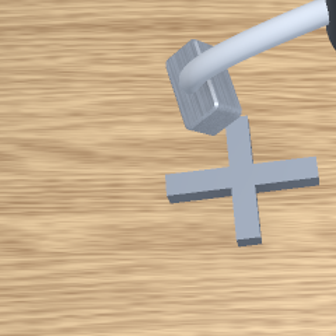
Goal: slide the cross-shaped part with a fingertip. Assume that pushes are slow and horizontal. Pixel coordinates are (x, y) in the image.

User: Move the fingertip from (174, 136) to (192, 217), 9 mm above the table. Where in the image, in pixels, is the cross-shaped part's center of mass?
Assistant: (243, 180)

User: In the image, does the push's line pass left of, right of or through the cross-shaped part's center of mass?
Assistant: Left of it

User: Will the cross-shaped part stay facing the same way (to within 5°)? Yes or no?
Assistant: No
